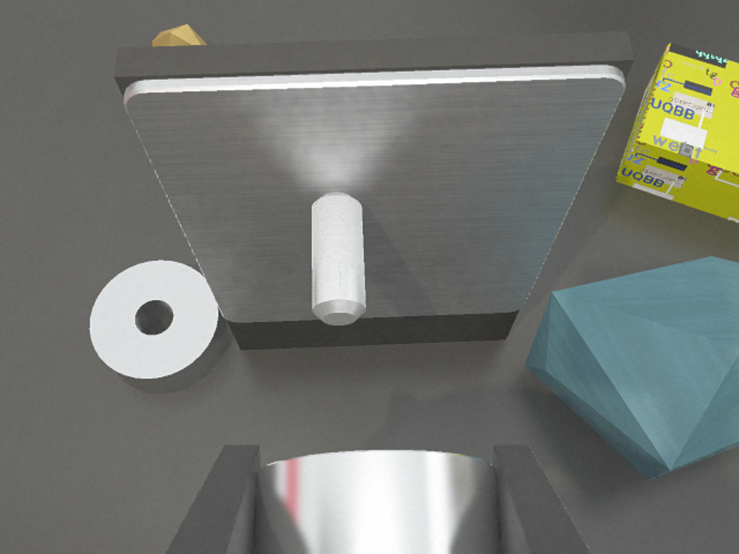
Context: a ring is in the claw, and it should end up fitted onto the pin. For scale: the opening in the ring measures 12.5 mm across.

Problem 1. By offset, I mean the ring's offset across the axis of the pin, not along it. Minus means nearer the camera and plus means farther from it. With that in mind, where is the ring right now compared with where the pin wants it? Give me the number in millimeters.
-10.0 mm

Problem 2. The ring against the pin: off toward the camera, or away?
toward the camera

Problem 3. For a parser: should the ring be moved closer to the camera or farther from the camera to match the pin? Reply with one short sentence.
It should be moved farther from the camera.

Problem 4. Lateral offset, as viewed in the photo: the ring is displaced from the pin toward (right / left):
Right

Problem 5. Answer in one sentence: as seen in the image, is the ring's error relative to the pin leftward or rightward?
Its error is rightward.
